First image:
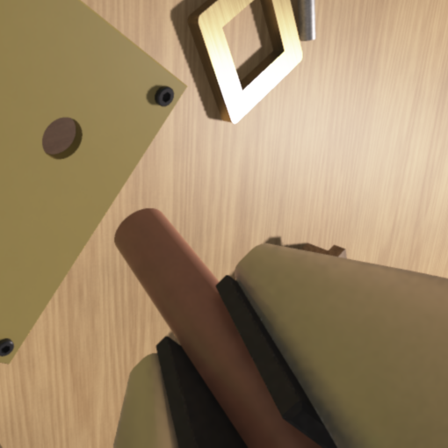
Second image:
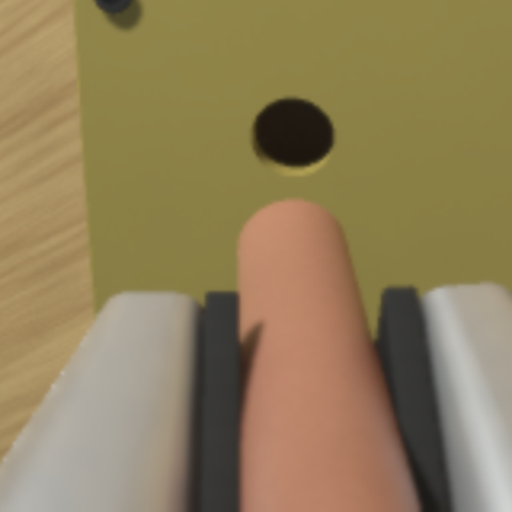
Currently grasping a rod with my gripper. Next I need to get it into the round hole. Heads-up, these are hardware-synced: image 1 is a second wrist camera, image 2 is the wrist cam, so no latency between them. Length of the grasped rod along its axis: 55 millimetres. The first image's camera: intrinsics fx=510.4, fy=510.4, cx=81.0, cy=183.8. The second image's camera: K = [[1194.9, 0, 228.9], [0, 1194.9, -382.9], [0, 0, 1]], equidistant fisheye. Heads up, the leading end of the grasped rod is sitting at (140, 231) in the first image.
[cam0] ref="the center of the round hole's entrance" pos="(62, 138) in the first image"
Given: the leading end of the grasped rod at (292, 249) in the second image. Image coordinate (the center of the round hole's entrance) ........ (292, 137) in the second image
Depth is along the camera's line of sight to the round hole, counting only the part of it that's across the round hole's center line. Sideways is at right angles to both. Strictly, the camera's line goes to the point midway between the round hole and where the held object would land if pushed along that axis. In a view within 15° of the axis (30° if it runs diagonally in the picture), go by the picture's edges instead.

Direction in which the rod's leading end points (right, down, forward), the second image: [0.00, 0.14, 0.99]
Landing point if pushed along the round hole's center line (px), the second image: (328, 138)
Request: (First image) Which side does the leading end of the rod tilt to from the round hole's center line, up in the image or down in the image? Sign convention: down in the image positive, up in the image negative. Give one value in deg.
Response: -10
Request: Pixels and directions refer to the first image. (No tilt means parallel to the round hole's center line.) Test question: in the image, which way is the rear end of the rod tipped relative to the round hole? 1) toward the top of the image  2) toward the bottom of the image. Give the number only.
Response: 2
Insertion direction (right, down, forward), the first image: [-0.47, -0.42, 0.78]
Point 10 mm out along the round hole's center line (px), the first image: (83, 155)
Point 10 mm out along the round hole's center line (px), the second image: (281, 162)
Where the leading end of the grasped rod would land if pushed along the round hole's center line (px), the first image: (52, 154)
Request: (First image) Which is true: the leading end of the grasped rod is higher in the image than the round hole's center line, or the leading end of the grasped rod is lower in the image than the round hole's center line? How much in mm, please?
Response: Lower, 4.2 mm
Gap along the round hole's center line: 35.8 mm
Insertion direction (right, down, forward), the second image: [0.17, 0.13, 0.98]
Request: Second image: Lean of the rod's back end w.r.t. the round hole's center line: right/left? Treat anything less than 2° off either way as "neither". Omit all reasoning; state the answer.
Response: Right
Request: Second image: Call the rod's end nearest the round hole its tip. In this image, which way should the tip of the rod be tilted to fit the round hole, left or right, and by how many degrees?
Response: Right, 9 degrees
